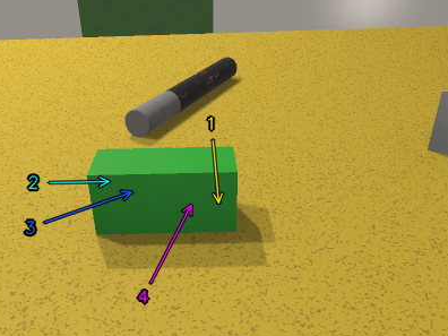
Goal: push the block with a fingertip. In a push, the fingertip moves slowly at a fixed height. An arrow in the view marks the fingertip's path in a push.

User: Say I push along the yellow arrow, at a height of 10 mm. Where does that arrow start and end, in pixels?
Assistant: From [212, 140] to [218, 202]

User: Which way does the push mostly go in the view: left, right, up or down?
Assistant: down

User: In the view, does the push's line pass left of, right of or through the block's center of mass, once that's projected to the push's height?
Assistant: Right of it

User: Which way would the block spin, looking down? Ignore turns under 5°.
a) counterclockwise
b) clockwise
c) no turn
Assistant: b
